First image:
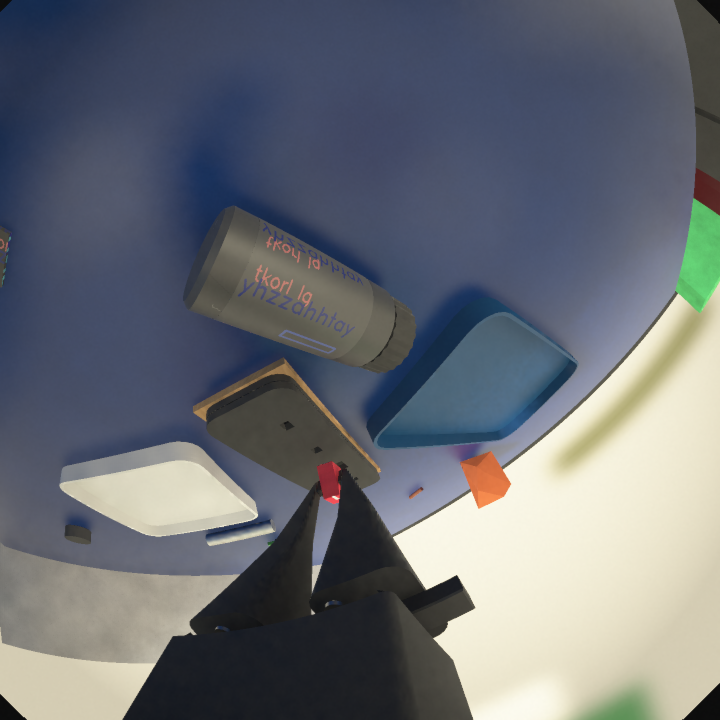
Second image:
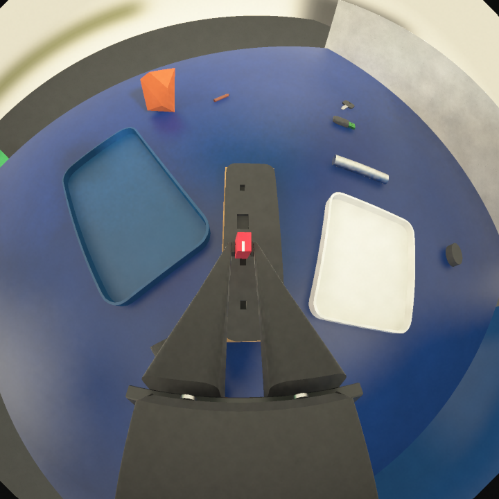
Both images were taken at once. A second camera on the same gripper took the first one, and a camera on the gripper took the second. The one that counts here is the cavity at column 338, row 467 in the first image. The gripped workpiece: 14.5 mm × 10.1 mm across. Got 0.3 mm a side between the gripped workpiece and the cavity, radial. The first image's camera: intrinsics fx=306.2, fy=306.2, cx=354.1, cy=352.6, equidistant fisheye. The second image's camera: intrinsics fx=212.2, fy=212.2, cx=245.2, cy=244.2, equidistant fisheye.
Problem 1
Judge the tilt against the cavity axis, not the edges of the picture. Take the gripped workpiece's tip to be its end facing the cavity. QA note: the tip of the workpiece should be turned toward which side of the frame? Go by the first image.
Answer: Left

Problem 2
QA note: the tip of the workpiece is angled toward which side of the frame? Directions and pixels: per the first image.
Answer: Right

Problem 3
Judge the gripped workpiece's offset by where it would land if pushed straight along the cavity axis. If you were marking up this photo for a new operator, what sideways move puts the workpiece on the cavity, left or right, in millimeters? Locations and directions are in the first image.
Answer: Right, 6 mm

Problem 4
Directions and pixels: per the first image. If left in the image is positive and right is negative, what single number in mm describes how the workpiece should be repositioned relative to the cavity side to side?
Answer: -6 mm

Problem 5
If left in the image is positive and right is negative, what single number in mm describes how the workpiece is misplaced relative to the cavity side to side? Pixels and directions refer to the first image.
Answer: +6 mm

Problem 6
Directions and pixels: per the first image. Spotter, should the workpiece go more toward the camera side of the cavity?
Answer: No

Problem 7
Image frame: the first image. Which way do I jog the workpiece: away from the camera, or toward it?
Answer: away
